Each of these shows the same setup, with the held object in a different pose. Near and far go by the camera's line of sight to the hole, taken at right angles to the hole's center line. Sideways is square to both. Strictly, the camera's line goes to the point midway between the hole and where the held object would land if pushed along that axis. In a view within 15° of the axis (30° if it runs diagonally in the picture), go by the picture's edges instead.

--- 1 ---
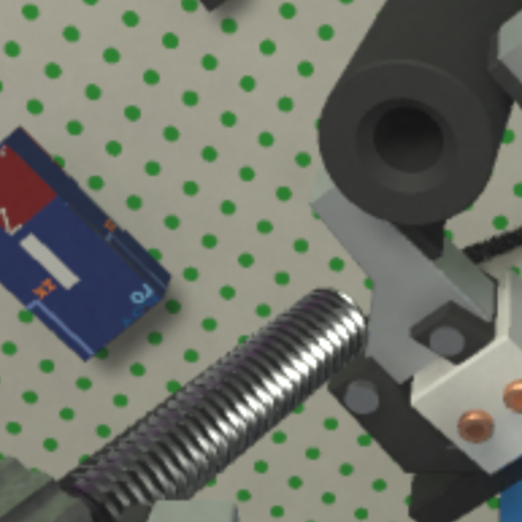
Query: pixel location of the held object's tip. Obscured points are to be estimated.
(336, 321)
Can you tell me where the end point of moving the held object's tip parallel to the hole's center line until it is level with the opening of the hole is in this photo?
(394, 188)
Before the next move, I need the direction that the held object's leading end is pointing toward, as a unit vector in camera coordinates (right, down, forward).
[0.42, -0.44, 0.79]

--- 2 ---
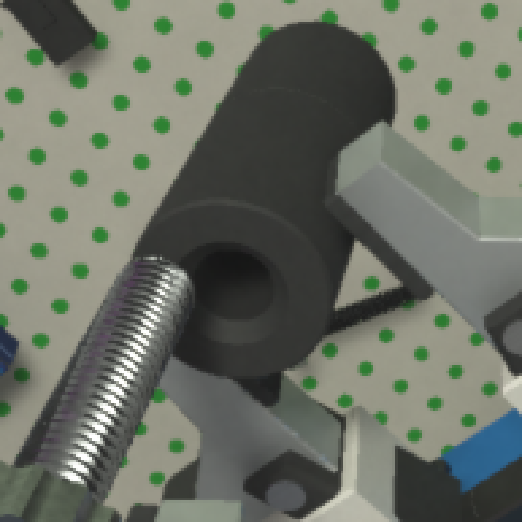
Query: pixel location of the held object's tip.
(156, 288)
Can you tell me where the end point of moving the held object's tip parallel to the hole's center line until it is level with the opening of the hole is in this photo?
(157, 287)
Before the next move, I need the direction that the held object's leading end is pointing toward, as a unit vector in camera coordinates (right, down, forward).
[0.01, -0.52, 0.85]

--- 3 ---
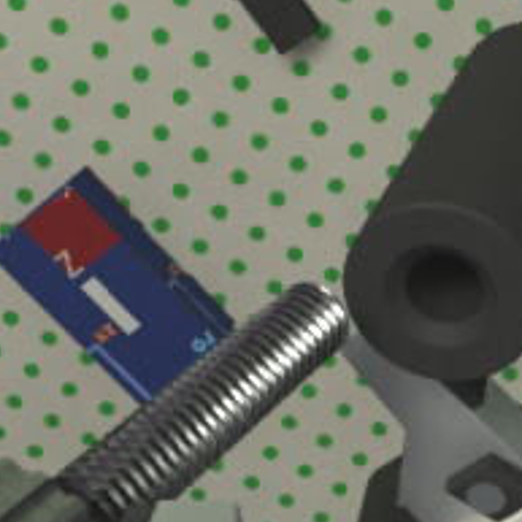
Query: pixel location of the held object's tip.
(316, 315)
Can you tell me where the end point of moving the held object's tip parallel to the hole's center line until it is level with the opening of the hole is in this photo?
(331, 290)
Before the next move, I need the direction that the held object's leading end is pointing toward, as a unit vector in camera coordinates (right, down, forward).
[0.38, -0.45, 0.80]

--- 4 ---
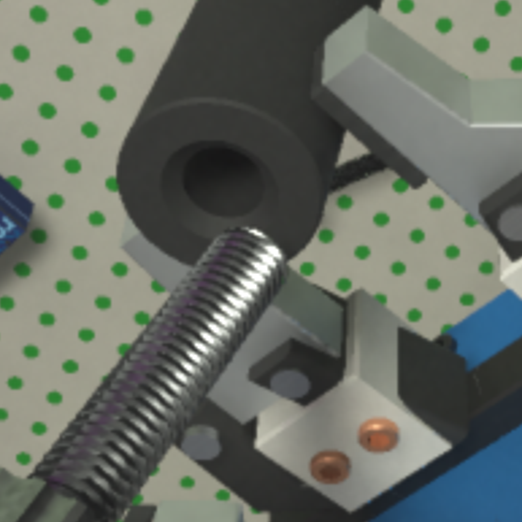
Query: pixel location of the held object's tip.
(251, 258)
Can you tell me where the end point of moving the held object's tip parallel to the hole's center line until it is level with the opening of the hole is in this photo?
(262, 226)
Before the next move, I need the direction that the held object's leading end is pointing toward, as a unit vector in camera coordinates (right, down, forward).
[0.24, -0.59, 0.77]

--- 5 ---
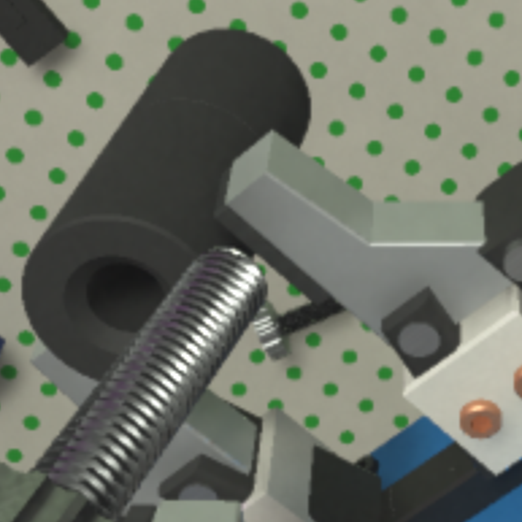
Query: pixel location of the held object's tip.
(231, 280)
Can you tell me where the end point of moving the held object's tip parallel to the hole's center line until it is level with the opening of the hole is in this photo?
(236, 268)
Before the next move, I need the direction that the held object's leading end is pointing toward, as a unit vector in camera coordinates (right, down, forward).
[0.19, -0.54, 0.82]

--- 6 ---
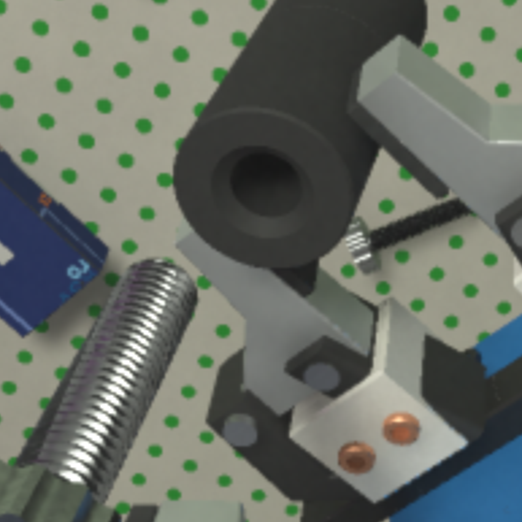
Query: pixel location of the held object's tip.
(159, 291)
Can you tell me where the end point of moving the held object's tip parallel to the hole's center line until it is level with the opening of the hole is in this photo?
(217, 190)
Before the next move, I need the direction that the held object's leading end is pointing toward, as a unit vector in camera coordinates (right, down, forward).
[0.02, -0.51, 0.86]

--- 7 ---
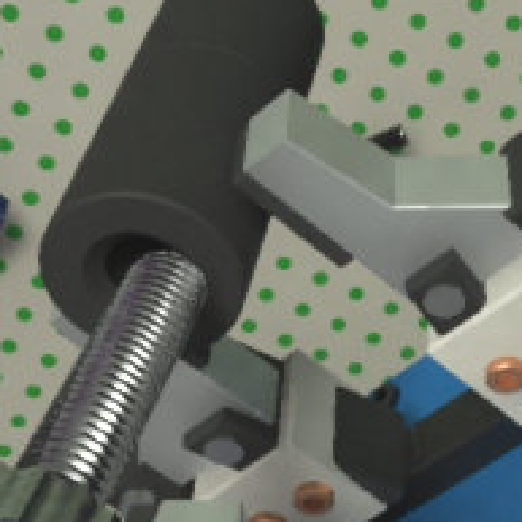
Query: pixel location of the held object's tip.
(169, 283)
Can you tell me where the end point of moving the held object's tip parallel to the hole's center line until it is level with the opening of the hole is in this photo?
(170, 279)
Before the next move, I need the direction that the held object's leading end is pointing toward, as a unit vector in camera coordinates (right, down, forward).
[0.04, -0.53, 0.85]

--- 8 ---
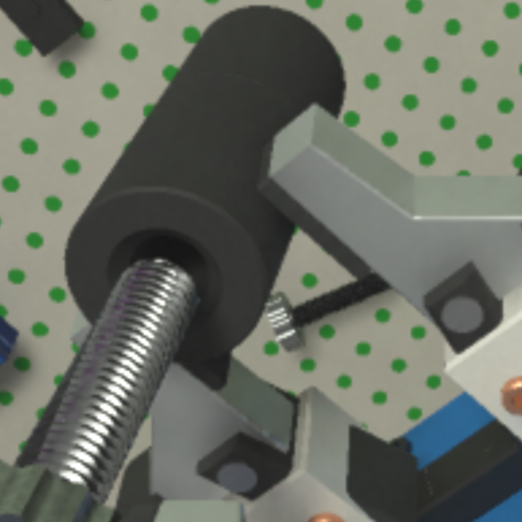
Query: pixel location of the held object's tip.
(159, 291)
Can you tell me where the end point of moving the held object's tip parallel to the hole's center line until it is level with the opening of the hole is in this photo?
(165, 279)
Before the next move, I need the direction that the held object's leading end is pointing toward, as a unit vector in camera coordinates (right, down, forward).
[0.02, -0.51, 0.86]
